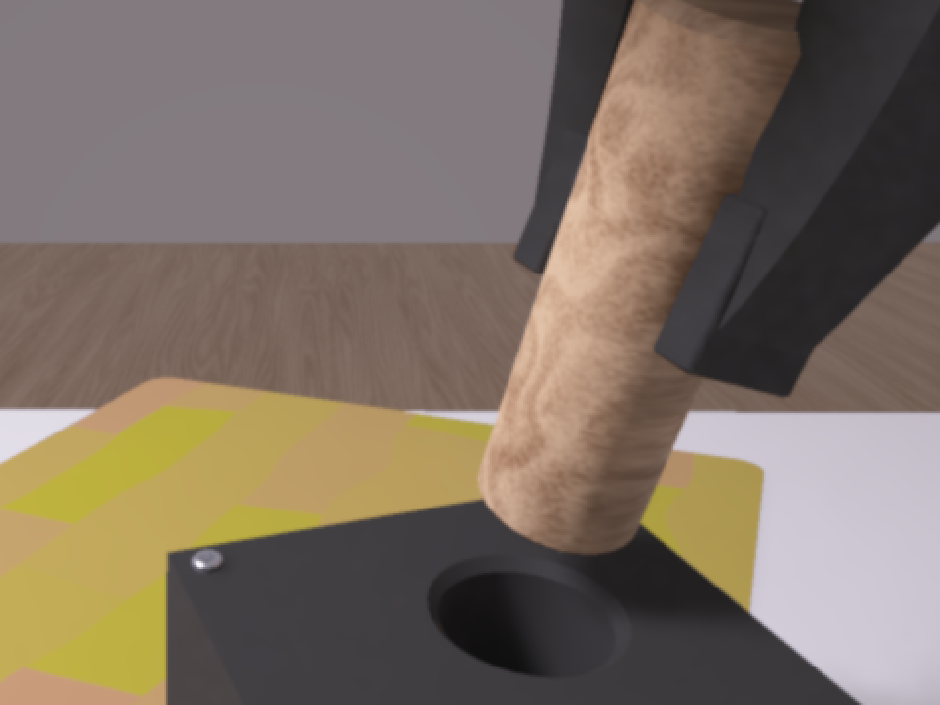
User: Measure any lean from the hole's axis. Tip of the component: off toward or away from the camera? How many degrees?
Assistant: Away, 7°
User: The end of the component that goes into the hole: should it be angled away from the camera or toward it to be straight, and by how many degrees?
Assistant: Toward the camera, 7°
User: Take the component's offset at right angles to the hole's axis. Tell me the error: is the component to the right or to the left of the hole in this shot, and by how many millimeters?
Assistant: To the right, 1.5 millimeters
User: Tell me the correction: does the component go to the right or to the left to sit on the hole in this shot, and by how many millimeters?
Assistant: To the left, 1.5 millimeters
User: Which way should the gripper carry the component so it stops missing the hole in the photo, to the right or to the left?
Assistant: It should carry it to the left.
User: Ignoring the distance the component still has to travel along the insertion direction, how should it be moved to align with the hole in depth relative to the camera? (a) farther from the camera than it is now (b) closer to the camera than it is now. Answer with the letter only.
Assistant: b
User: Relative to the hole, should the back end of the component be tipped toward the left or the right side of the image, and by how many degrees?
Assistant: Toward the left side, 9 degrees
